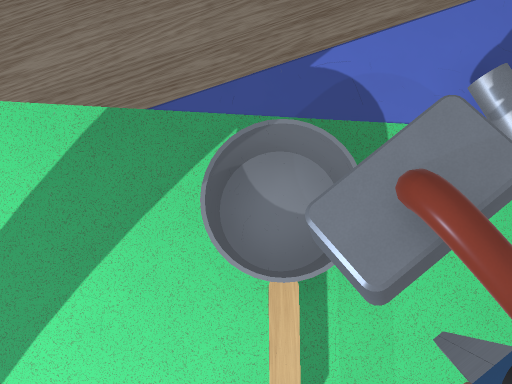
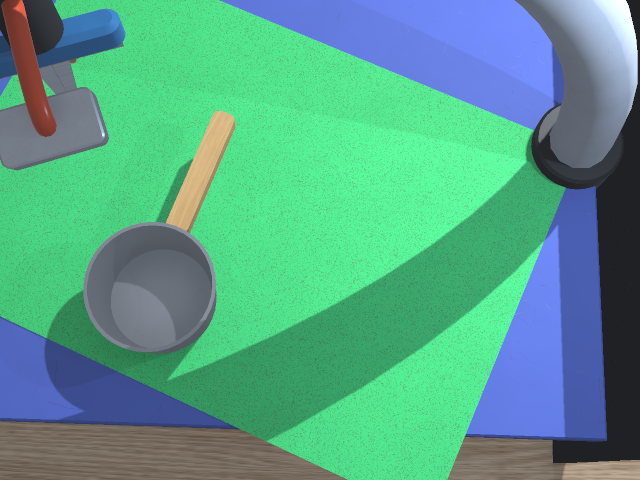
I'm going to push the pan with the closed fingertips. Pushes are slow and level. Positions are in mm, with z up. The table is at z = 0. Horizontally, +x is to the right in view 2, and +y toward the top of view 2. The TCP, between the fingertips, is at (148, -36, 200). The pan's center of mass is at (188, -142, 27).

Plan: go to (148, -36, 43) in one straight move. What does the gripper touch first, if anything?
Nothing
